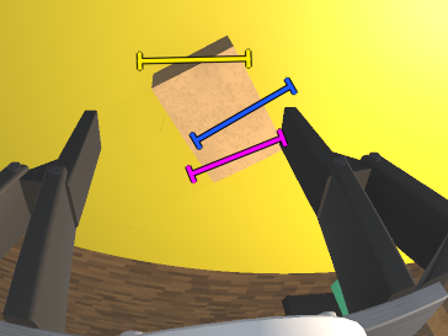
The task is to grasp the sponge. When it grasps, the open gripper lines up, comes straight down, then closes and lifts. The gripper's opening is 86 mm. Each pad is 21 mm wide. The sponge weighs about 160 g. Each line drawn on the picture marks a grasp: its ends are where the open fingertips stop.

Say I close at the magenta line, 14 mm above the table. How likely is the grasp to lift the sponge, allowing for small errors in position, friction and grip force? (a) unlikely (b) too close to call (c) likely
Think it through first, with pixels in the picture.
Open fingertips: (191, 174) and (282, 137)
Way in: clear.
The fingers overlap it by 15 mm from their tips.
Width at the pads: 66 mm
Once gripped, the pads press on it head-on.
Weight: about 160 g
Center of mass: (220, 113), 47 mm horizontally from the middle of where it's gripped
The pads can hold that.
Answer: c
